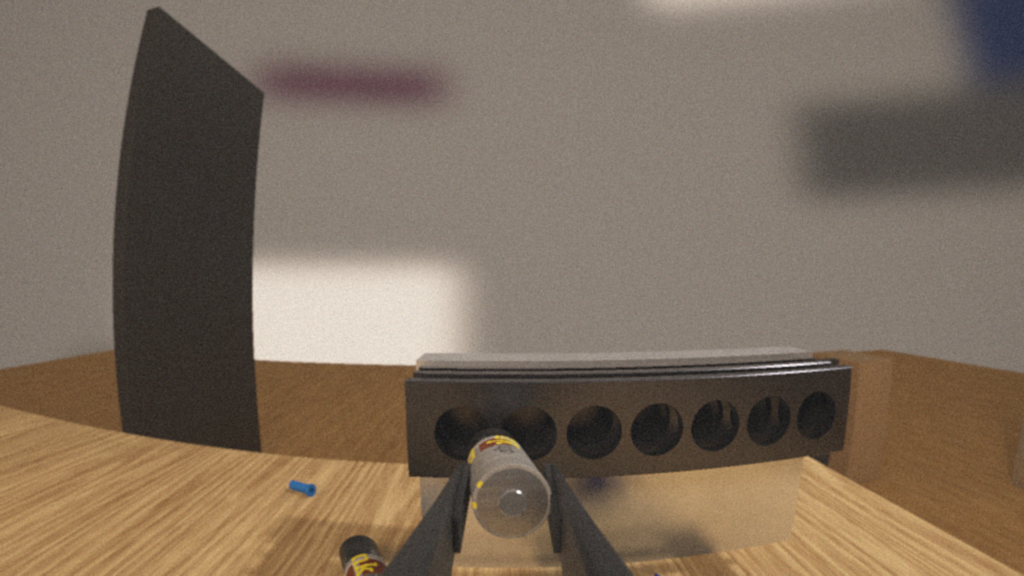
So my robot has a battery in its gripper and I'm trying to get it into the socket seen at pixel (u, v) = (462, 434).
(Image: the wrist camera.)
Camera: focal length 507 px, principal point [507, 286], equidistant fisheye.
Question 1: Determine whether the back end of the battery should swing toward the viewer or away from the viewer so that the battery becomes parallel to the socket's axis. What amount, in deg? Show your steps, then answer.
Tip at [493, 453]
50 mm back along its center line: [505, 484]
If it were straight, that would be at [488, 506]
The difference has a component of 23.7 px toward the viewer
At about 2.97 px/mm, that's 23.7 / 2.97 = 8.0 mm
Its back end leans asin(8.0 / 50) = 9° that way, so its tip points away from the viewer
Final answer: 9 degrees away
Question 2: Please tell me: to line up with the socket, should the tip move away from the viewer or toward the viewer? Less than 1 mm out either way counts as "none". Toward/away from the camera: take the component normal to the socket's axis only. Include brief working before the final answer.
Tip at [493, 453], socket at [462, 434]
Gap along the axis ≈ 2.9 mm
Pushed straight in, it lands at [493, 451]
Its miss has a component of 11.5 px away from the viewer
Scale that way ≈ 2.34 px/mm
Offset = 11.5 / 2.34 = 4.9 mm
Final answer: Toward
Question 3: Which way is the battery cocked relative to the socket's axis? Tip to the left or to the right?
Left
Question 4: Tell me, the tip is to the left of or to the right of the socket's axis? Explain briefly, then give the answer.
Tip at [493, 453], socket at [462, 434]
Gap along the axis ≈ 2.9 mm
Pushed straight in, it lands at [493, 451]
Its miss has a component of 33.5 px to the right
Scale that way ≈ 2.5 px/mm
Offset = 33.5 / 2.5 = 13.4 mm
Final answer: Right
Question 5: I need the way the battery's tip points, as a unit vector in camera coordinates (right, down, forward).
[-0.10, 0.14, 0.99]
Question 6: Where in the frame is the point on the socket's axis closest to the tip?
[461, 436]
